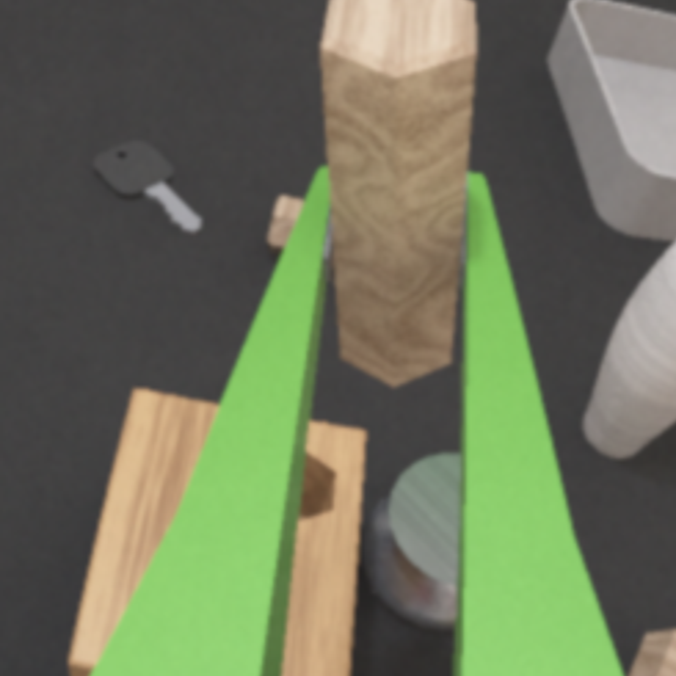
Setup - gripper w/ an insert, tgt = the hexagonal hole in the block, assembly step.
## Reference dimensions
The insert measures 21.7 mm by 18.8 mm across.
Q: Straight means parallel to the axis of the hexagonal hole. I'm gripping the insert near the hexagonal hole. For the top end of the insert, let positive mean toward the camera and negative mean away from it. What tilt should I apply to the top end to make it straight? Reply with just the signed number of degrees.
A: -7
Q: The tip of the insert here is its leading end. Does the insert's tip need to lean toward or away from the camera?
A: It needs to lean toward the camera.
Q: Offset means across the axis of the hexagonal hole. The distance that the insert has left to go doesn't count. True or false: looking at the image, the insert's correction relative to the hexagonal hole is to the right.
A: False
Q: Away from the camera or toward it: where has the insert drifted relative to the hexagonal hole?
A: Toward it
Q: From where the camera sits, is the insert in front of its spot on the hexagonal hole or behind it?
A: in front
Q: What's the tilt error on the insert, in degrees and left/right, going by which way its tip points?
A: 12° right
